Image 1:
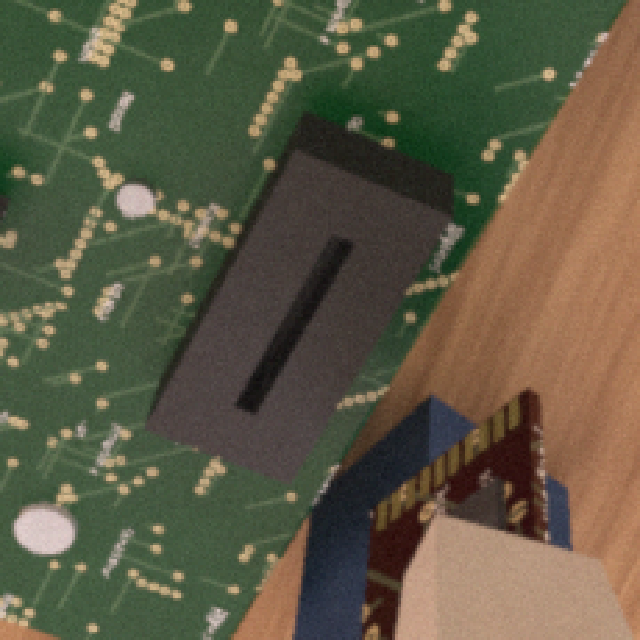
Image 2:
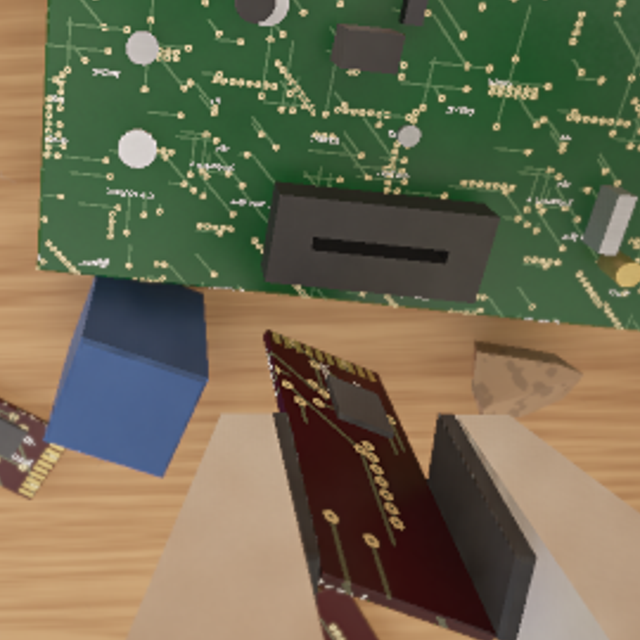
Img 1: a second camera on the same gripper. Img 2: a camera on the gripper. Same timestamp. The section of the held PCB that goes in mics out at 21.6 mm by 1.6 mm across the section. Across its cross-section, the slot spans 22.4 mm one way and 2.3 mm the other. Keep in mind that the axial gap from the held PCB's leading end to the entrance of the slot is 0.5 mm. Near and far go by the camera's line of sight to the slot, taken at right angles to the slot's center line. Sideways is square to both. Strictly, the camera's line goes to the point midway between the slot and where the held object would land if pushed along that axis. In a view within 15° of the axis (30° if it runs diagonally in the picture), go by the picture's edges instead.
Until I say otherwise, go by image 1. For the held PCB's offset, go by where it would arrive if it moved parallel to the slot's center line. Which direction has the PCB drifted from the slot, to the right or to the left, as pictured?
It has drifted to the right.
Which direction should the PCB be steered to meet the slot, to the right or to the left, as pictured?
It should be steered to the left.
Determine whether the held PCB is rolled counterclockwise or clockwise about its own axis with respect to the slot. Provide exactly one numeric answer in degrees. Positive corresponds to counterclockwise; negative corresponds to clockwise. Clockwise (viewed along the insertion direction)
-18
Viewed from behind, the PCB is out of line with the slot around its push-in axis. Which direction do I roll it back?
Counterclockwise
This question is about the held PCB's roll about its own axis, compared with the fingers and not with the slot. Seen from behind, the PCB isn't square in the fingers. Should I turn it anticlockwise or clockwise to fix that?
anticlockwise
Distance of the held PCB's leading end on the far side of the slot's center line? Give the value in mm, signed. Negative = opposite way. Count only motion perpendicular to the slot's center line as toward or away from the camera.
13.1
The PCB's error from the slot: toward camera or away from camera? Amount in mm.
Away from camera, 13.1 mm.
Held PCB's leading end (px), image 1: [454, 452]
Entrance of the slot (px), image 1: [292, 327]
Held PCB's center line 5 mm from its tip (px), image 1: [453, 490]
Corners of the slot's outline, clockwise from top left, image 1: [331, 233], [355, 243], [255, 415], [233, 406]
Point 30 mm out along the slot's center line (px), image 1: [244, 585]
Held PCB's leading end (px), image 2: [320, 354]
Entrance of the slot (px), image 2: [380, 250]
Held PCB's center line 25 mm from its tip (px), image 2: [352, 446]
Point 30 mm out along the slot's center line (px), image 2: [440, 344]
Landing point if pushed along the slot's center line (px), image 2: [320, 352]
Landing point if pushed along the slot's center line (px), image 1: [454, 448]
